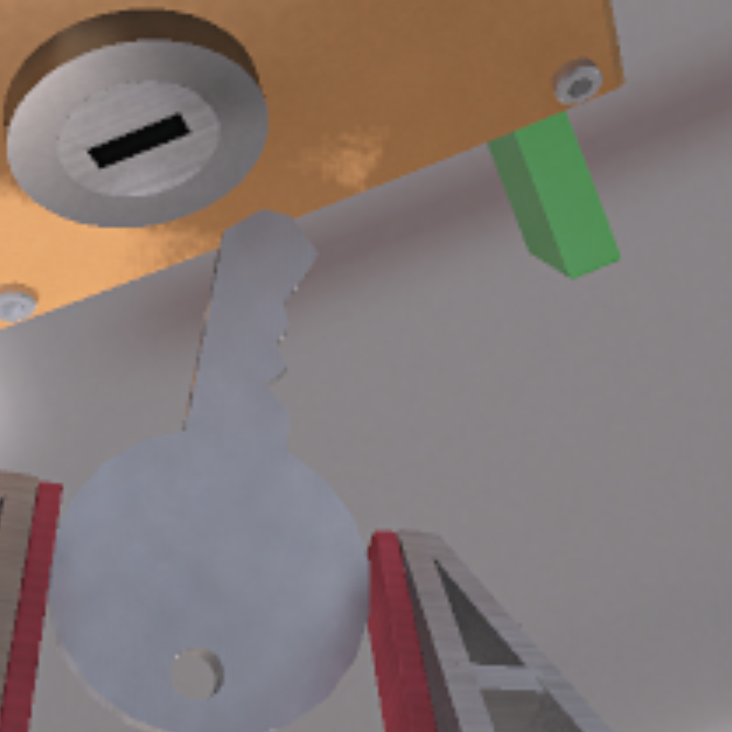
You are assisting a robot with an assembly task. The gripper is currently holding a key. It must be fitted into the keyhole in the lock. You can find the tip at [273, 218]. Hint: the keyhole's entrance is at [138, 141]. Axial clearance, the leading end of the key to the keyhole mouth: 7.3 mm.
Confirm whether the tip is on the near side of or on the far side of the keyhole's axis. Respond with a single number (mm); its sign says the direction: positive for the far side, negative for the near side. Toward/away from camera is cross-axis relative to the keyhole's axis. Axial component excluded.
5.8

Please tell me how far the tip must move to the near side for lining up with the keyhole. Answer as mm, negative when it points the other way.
5.8

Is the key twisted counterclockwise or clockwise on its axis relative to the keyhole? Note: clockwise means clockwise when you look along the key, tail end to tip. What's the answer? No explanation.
Clockwise

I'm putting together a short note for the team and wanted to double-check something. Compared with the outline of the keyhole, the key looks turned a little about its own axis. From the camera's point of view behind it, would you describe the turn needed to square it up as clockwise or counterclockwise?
Counterclockwise

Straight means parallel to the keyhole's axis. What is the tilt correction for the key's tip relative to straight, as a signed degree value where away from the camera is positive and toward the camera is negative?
+6°

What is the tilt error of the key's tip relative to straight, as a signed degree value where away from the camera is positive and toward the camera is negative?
-6°

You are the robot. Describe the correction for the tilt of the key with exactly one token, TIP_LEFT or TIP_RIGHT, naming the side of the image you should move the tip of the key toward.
TIP_LEFT

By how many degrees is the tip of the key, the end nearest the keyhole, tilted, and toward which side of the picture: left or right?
21° to the right

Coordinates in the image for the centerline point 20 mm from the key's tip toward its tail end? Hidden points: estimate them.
[237, 429]

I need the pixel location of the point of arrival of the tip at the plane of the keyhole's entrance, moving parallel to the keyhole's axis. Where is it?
[256, 158]

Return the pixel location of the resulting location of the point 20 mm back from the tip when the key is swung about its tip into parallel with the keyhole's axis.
[326, 411]

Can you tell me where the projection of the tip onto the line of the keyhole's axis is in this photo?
[150, 203]
